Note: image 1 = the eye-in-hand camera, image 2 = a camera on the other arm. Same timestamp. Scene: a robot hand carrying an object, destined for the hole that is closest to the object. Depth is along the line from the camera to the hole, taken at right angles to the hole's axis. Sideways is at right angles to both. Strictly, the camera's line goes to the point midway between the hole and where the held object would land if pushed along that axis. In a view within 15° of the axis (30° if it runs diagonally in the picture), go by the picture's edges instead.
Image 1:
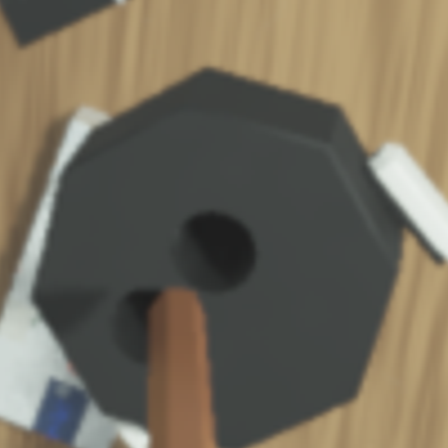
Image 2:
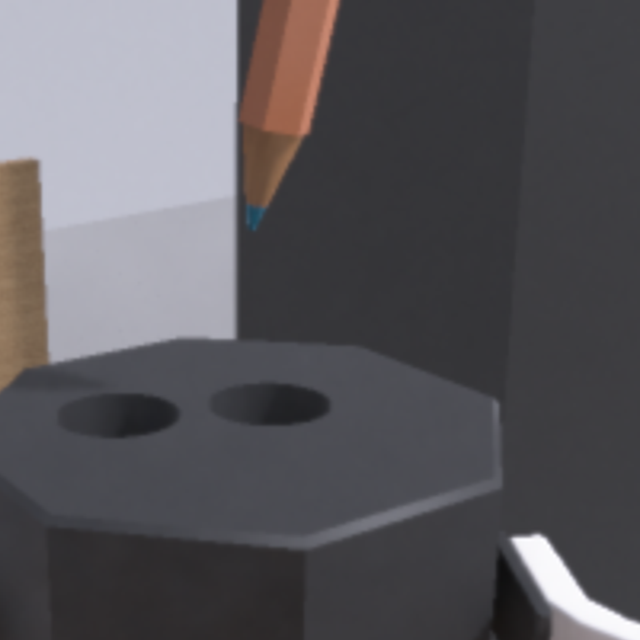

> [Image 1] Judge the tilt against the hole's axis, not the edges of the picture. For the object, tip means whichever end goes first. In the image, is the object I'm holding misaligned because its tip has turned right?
No

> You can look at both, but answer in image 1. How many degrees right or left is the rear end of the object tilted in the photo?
6° right.

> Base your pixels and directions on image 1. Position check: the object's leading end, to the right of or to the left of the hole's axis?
Left

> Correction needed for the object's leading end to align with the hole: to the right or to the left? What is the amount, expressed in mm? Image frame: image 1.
Right, 2.8 mm

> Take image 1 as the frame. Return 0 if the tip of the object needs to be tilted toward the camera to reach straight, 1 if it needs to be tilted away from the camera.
0

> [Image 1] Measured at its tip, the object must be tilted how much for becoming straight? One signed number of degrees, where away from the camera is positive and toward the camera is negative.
-10°

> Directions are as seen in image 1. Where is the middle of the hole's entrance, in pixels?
x=213, y=252

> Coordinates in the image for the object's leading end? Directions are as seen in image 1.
x=176, y=293

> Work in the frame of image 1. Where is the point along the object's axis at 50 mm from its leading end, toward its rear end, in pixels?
x=179, y=386

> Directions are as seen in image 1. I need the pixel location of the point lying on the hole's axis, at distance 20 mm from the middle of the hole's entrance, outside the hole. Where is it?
x=195, y=296

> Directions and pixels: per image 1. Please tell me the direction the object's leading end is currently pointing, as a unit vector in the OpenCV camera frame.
[-0.01, -0.27, 0.96]

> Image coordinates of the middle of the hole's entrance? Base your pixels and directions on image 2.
x=269, y=403

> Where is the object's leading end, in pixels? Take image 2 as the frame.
x=250, y=229

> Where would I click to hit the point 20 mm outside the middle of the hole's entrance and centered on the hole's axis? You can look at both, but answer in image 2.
x=271, y=228

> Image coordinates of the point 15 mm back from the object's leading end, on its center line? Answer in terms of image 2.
x=281, y=91

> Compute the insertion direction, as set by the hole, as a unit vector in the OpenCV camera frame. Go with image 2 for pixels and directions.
[0.02, 0.94, 0.33]

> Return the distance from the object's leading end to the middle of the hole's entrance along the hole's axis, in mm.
19.5 mm

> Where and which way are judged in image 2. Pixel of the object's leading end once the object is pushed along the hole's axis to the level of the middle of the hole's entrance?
x=249, y=397

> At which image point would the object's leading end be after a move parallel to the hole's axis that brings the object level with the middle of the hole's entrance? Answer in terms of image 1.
x=195, y=251

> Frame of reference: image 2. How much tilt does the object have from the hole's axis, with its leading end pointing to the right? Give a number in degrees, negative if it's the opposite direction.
-12

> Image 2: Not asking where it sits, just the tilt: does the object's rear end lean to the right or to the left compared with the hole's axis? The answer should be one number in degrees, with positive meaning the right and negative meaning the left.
12
